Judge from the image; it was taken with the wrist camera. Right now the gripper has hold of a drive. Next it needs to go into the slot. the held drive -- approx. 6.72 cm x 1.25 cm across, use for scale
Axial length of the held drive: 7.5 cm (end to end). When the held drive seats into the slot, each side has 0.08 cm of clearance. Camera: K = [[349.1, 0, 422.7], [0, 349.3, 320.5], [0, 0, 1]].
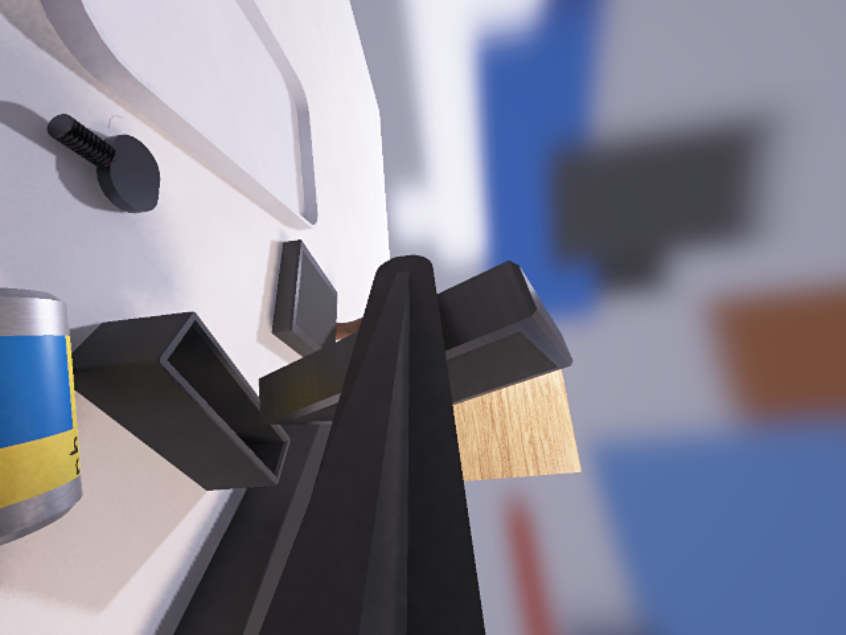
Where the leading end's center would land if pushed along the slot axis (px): [246, 416]
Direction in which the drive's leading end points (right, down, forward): [-0.85, 0.38, 0.36]
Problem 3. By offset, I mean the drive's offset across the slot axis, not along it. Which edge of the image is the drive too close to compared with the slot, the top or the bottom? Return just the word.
bottom
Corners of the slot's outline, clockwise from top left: [195, 324], [286, 441], [276, 474], [171, 359]
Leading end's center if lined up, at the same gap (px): [337, 400]
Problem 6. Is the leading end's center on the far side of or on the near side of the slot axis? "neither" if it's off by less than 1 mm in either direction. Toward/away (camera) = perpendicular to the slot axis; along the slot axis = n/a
Far side
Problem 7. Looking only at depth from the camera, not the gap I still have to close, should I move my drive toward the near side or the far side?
Toward the near side.
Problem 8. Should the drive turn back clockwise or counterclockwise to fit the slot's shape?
clockwise
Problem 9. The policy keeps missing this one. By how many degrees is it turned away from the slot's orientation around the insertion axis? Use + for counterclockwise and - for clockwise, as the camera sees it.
28°
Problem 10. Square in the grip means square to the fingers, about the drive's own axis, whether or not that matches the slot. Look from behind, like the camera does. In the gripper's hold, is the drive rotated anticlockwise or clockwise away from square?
It's rotated anticlockwise by 28 degrees.
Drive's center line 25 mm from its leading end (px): [400, 384]
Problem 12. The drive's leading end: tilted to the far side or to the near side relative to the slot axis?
Far side
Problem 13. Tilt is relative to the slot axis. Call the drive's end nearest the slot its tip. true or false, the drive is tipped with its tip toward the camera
false
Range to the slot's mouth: 14.1 cm
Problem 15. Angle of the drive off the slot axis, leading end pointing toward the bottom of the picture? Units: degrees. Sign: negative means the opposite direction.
+12
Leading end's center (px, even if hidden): [340, 406]
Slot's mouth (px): [241, 410]
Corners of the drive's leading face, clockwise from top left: [259, 385], [389, 398], [393, 421], [261, 421]
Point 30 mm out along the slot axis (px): [325, 402]
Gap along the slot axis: 34 mm
